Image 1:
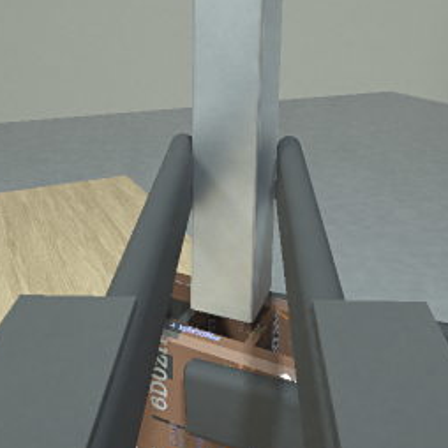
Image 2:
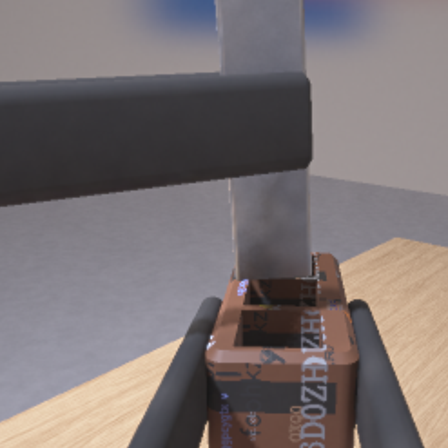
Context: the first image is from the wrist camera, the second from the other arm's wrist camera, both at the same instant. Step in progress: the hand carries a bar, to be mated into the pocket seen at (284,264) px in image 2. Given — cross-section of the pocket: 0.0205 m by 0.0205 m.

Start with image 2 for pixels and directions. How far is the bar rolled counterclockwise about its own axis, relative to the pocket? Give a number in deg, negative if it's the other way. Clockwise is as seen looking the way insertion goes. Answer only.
6

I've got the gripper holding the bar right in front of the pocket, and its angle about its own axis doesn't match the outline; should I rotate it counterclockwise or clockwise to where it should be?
Rotate it 6° clockwise.

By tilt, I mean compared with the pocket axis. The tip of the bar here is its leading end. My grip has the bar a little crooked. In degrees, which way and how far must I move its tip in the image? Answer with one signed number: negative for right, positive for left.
3°

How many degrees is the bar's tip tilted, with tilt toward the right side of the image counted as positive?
3°

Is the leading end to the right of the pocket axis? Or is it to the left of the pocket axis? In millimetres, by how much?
3.6 mm left

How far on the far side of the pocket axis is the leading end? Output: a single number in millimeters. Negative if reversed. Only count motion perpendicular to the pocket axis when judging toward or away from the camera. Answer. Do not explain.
-26.0

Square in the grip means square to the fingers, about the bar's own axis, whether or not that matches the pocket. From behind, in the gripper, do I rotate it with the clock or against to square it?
against
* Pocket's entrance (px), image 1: (165, 298)
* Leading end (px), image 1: (232, 296)
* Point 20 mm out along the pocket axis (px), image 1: (165, 241)
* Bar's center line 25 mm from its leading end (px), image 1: (234, 221)
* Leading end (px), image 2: (272, 264)
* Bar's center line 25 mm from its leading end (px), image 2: (267, 175)
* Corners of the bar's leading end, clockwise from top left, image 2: (235, 254), (304, 250), (312, 275), (235, 281)
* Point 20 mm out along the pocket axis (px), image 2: (284, 204)
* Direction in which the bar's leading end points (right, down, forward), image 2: [0.04, 0.96, 0.29]
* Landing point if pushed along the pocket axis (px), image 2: (271, 294)
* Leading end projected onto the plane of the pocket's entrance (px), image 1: (231, 322)

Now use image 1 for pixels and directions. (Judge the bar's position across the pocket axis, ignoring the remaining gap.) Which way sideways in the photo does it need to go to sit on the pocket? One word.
left

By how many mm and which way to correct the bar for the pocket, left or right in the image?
21.3 mm left

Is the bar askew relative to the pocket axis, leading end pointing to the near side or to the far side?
Far side
